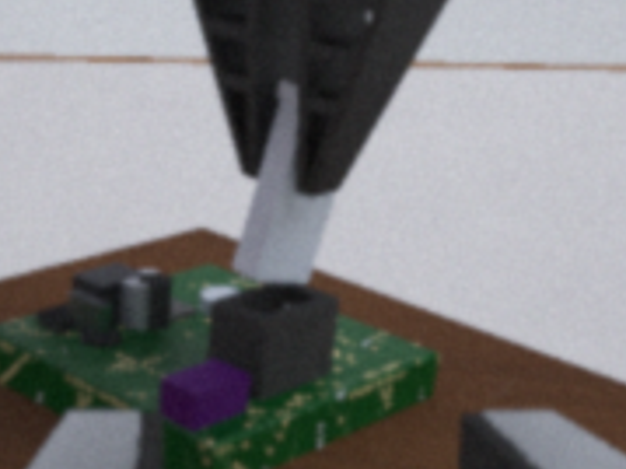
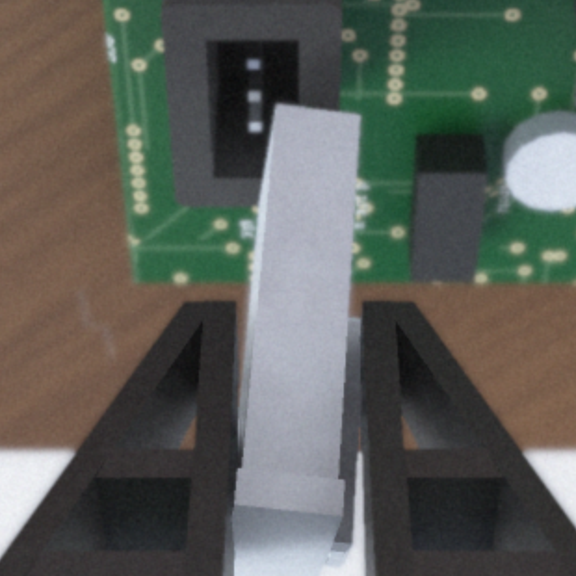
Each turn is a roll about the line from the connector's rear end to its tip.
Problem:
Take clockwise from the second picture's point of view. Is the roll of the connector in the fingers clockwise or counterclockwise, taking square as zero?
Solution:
Clockwise
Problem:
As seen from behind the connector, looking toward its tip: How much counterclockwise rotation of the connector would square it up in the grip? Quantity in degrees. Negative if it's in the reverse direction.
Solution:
7
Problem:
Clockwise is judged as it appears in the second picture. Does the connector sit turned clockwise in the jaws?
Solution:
Yes
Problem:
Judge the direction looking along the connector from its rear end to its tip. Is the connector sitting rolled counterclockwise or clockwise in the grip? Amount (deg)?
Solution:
Clockwise, 7 deg
